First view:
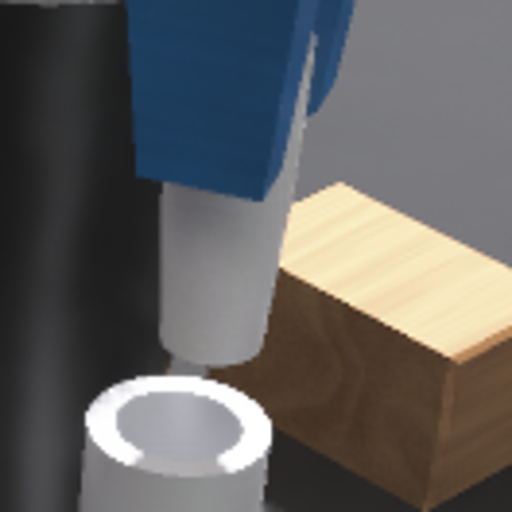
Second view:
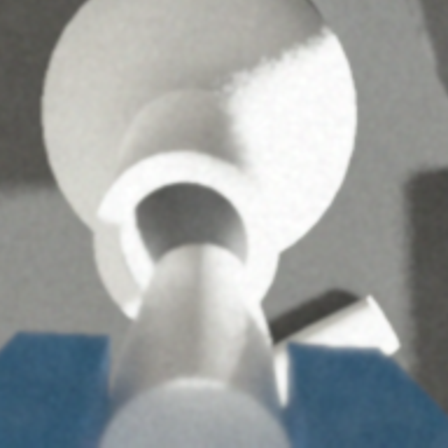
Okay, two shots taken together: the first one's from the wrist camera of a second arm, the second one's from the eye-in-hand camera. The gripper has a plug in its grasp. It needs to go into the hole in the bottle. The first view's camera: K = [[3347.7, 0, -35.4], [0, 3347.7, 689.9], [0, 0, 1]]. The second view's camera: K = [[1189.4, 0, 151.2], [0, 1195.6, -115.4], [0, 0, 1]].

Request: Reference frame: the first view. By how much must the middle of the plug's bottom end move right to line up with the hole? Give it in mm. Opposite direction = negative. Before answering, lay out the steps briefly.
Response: Tip at [211, 339], hole at [179, 425]
Gap along the axis ≈ 9.2 mm
Pushed straight in, it lands at [201, 421]
Its miss has a component of 22.2 px right
Scale that way ≈ 10.44 px/mm
Offset = 22.2 / 10.44 = 2.1 mm
Answer: -2.1
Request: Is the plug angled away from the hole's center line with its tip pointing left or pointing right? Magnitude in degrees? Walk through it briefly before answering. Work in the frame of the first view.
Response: Tip at [211, 339]
10 mm back along its center line: [221, 246]
If it were straight, that would be at [221, 246]
The difference has a component of 0.2 px left
At about 10.82 px/mm, that's 0.2 / 10.82 = 0.0 mm
Its rear end leans asin(0.0 / 10) = 0° that way
Answer: 0 degrees
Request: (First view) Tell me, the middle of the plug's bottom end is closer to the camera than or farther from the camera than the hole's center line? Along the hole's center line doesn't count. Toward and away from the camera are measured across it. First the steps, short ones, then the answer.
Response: The first view: tip at [211, 339], hole at [179, 425]
The second view: tip at [198, 298], hole at [185, 244]
Let g be the gap along the axis, d the offset away from the first view's camera, and s the offset to the right in the first view
s ≈ 2.1 mm
In the first view it looks 8.4 mm out along the axis: 0.84 g + 0.54 d = 8.4
In the second view it looks 1.6 mm across the axis (right is positive): 0.96 d + 0.3 s = 1.6
Solving: g = 9.4 mm, d = 1.0 mm
Answer: Farther
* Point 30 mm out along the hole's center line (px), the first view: [209, 146]
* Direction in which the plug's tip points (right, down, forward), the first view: [-0.05, 0.80, 0.60]
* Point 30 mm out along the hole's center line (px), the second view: [173, 379]
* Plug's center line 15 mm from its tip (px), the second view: [197, 370]
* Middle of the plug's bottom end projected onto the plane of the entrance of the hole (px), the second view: [200, 263]
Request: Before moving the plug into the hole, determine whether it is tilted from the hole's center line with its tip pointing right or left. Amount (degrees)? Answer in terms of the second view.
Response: 1 degree left
